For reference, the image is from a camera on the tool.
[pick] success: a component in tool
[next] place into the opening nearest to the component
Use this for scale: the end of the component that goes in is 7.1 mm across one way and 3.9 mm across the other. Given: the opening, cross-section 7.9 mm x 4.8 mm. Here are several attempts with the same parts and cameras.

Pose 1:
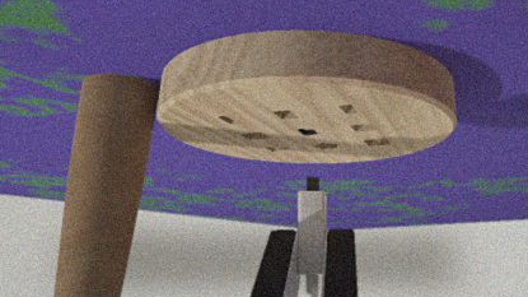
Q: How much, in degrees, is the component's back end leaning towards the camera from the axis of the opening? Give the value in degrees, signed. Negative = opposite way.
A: 0
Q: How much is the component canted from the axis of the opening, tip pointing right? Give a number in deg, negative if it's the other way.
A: -1
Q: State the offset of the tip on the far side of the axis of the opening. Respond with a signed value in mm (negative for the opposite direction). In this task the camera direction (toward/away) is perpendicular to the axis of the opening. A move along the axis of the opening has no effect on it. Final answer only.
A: 4.1
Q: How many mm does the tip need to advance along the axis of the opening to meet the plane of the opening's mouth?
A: 14.5 mm

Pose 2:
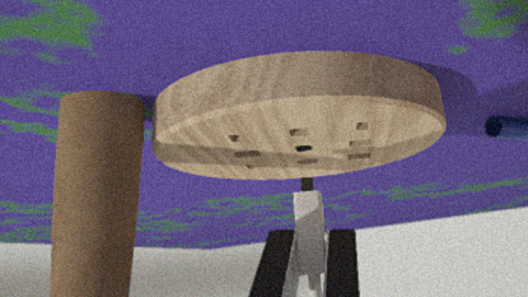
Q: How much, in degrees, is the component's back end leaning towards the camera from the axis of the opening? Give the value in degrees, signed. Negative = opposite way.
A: 0
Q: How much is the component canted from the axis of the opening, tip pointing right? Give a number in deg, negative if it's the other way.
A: 0
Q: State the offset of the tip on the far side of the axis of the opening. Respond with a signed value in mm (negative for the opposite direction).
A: 0.1
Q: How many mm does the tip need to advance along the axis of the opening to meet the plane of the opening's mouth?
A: 10.2 mm

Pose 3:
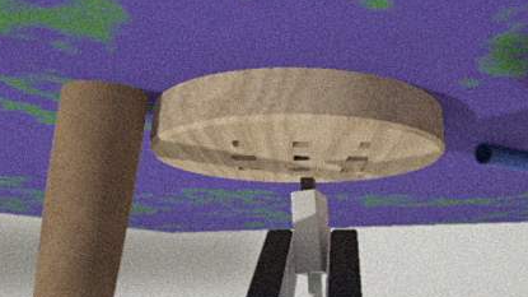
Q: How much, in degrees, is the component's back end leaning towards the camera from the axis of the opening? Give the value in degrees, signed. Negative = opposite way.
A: 4
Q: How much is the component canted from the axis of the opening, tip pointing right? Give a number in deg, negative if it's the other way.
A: -4
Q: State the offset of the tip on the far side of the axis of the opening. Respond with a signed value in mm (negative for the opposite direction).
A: -0.2
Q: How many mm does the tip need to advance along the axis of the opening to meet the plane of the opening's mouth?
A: 7.0 mm
